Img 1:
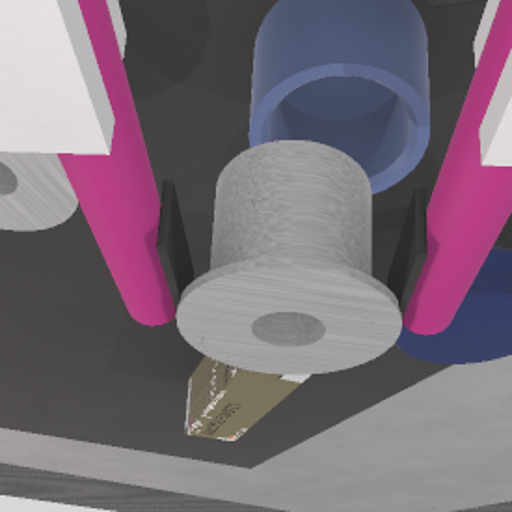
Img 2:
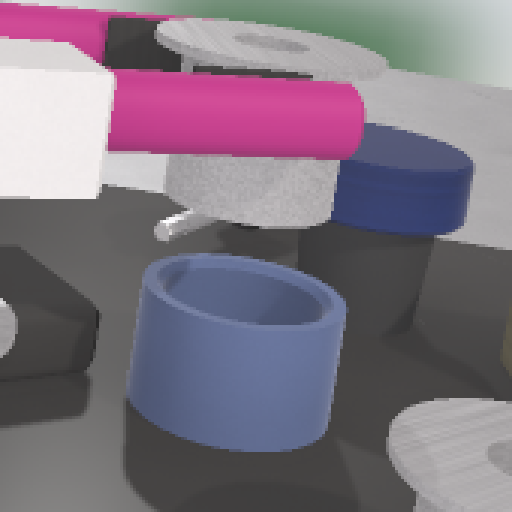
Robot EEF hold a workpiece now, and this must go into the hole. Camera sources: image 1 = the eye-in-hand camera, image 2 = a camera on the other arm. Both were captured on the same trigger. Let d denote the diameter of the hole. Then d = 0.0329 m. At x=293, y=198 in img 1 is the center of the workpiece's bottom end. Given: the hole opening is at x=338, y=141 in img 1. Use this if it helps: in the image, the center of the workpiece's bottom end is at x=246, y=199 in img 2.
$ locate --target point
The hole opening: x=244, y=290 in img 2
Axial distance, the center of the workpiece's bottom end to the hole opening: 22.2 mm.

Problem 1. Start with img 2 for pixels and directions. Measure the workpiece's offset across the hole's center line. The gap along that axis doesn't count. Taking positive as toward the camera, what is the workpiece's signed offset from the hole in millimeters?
+12.5 mm

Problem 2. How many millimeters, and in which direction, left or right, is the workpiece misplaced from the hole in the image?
2.3 mm, left

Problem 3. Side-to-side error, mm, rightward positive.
-2.3 mm
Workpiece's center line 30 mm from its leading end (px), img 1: x=288, y=327
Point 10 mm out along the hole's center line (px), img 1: x=337, y=177
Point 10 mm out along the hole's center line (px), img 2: x=252, y=242
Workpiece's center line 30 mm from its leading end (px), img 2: x=270, y=46
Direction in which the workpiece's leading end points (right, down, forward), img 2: [-0.14, 0.98, 0.12]
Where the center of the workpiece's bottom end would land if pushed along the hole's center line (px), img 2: x=229, y=309
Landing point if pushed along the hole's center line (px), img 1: x=296, y=112
